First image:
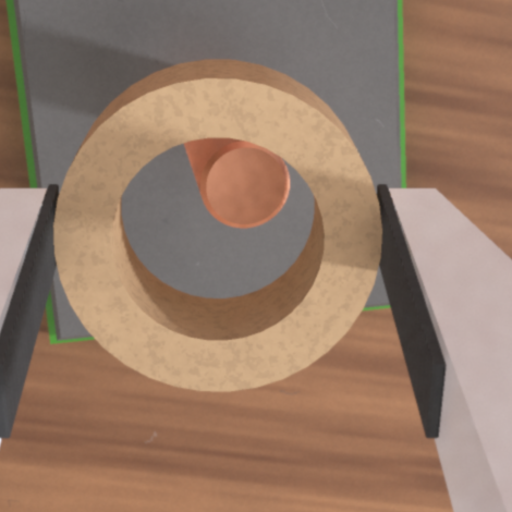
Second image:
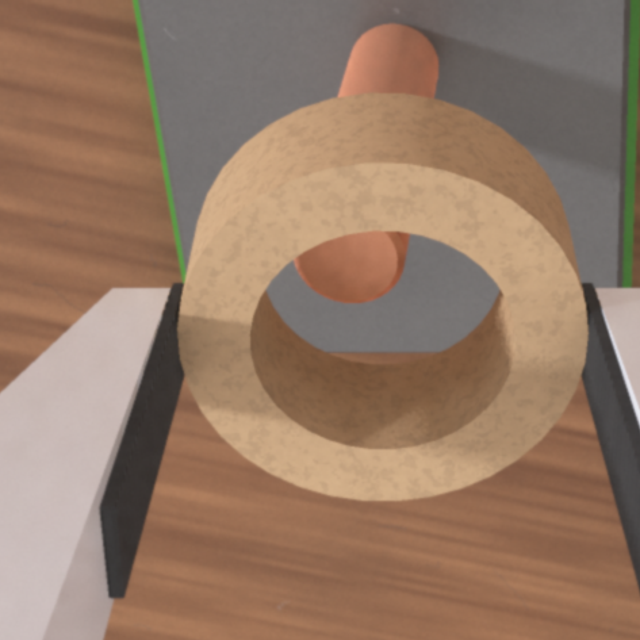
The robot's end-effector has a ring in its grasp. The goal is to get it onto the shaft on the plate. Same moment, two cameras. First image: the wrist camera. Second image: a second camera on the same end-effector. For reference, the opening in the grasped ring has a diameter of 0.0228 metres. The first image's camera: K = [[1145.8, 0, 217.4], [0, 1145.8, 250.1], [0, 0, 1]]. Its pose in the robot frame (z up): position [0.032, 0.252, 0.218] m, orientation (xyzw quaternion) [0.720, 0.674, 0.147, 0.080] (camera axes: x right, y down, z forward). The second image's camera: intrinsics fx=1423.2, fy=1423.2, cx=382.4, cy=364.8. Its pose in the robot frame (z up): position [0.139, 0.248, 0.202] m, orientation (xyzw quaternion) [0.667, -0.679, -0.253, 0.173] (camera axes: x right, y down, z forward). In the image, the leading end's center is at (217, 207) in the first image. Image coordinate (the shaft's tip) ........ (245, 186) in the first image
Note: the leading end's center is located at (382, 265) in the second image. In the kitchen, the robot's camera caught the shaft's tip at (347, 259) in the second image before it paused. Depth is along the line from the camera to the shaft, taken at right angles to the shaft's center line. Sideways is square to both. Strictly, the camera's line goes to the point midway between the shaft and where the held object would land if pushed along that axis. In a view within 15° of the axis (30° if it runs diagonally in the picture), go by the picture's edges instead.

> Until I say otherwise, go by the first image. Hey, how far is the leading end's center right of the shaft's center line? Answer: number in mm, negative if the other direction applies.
-4

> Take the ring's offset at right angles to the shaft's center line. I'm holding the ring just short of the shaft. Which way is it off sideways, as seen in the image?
Left.

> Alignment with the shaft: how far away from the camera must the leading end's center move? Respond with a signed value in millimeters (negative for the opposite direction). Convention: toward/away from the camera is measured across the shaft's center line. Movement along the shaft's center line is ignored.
0

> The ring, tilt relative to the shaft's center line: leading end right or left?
right

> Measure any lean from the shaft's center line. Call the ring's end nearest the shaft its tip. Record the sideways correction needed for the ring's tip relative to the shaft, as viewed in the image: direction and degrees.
Left, 5°

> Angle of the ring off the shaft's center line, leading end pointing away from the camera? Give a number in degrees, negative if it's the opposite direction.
3

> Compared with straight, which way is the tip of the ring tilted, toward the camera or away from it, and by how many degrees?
Away from the camera, 3°

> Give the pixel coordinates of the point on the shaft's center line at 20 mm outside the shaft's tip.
(270, 236)

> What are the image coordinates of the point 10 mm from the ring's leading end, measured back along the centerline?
(217, 232)

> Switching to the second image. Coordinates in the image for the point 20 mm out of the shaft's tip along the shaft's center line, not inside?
(318, 380)

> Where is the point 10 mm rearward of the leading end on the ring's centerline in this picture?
(382, 324)

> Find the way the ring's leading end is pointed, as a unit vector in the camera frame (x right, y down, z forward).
[0.00, -0.58, 0.81]

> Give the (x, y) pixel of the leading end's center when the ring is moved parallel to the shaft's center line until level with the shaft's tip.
(386, 246)

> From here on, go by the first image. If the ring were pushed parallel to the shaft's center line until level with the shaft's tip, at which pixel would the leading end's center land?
(214, 200)

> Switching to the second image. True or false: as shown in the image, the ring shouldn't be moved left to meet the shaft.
False
